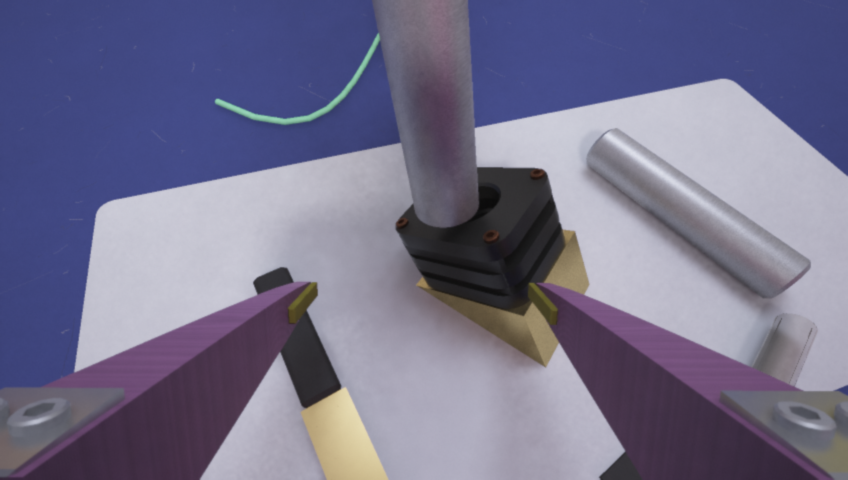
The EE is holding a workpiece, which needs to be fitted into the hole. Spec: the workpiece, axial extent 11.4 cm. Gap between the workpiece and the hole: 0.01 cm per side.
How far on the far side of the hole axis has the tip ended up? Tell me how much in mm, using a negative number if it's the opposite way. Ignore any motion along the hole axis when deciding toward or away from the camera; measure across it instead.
-7.2

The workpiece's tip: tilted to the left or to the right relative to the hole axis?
Left

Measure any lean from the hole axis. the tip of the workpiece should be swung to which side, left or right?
right

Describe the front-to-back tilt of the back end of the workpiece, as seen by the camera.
Leaning toward the camera

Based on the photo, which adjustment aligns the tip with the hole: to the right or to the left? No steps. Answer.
Right
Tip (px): (446, 208)
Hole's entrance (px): (468, 202)
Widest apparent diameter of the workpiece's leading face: 54 px
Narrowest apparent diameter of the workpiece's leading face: 36 px
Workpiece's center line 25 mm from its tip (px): (440, 156)
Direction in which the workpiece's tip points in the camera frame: [0.14, 0.69, 0.71]
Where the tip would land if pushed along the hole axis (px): (452, 219)
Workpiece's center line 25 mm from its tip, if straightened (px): (422, 155)
